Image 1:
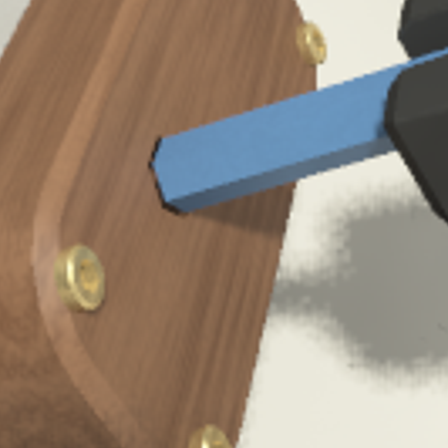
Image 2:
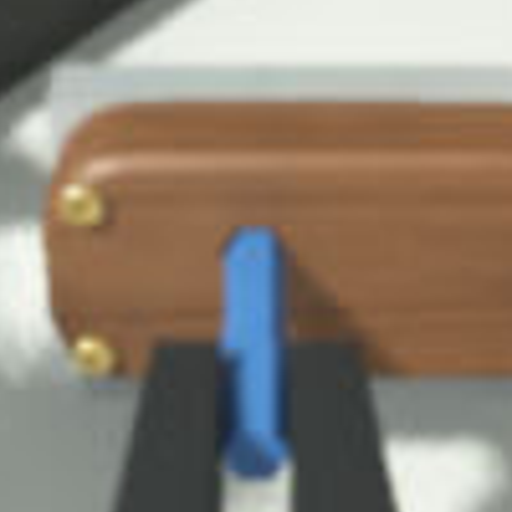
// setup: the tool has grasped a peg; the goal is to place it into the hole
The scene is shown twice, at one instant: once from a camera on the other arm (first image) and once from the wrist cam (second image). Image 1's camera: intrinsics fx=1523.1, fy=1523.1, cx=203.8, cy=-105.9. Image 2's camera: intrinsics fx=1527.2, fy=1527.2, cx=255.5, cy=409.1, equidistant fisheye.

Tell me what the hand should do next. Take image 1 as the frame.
It's lined up and straight, so slide it straight in.
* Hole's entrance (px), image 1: x=172, y=177
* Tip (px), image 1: x=174, y=175
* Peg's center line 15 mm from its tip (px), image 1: x=317, y=131
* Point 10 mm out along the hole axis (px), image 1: x=266, y=149
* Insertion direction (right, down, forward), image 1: [-0.85, 0.33, 0.40]
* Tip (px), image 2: x=256, y=253
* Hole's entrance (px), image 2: x=253, y=252
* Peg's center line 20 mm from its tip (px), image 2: x=256, y=351
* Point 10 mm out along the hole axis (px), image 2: x=253, y=299
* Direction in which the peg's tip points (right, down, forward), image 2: [0.00, -0.61, 0.79]
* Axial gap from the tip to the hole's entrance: 0.2 mm
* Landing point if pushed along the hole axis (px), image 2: x=256, y=252
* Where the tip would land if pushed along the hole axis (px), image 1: x=172, y=176
